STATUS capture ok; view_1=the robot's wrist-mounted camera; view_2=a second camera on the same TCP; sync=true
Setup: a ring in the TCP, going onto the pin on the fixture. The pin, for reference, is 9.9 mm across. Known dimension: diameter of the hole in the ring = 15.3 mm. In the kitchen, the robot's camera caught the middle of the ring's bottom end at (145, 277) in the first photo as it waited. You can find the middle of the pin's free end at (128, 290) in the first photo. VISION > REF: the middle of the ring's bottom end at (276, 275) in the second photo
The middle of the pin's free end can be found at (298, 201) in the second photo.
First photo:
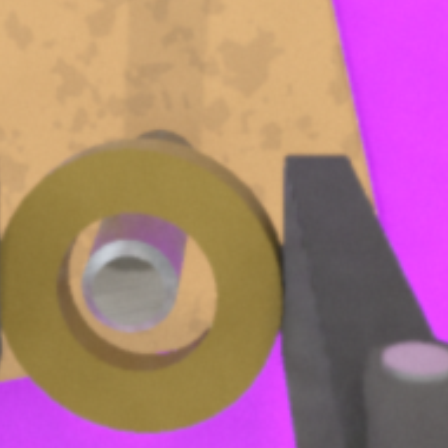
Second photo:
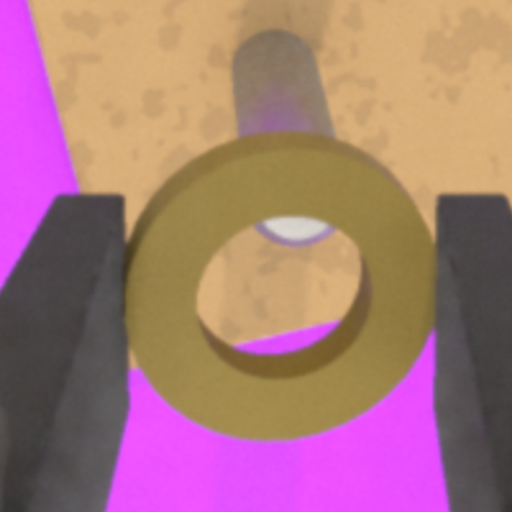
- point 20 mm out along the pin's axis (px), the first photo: (106, 372)
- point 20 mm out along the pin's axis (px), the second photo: (313, 288)
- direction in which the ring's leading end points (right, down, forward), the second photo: [-0.18, -0.29, 0.94]
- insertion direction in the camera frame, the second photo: [-0.07, -0.24, 0.97]
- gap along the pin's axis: 7.2 mm
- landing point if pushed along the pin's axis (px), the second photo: (272, 244)
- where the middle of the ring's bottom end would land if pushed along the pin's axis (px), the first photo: (152, 251)
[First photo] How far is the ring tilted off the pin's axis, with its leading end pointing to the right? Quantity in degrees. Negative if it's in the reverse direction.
7
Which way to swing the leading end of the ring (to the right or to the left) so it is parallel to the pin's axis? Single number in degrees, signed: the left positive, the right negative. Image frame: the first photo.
7
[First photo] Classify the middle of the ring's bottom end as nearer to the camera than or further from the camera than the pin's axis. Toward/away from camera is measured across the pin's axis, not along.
nearer
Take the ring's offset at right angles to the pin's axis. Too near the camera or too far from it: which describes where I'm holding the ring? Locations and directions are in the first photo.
Too near the camera.
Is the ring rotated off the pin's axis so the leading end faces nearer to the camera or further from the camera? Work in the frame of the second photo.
nearer
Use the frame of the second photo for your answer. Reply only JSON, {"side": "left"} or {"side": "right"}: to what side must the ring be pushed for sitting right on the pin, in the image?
{"side": "right"}
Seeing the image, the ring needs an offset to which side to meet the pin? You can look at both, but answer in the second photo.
The right
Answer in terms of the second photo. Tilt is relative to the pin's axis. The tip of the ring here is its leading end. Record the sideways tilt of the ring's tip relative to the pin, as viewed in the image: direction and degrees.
Left, 6°
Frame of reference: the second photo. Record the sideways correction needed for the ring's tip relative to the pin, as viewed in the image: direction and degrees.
Right, 6°
